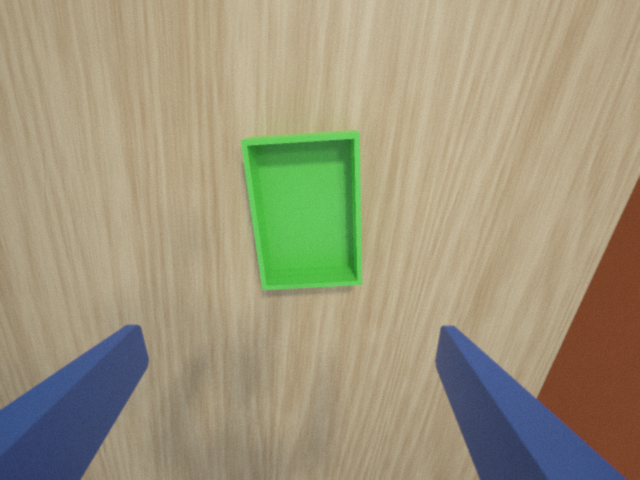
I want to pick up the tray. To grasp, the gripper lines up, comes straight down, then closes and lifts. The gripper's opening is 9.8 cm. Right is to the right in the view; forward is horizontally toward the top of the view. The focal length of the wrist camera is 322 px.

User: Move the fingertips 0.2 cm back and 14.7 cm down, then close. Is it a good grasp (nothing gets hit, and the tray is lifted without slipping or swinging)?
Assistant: No.

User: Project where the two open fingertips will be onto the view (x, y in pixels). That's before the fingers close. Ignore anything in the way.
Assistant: (243, 217) and (371, 217)

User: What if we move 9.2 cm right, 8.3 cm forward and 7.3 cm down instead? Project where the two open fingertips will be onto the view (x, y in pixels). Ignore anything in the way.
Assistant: (395, 87) and (613, 87)
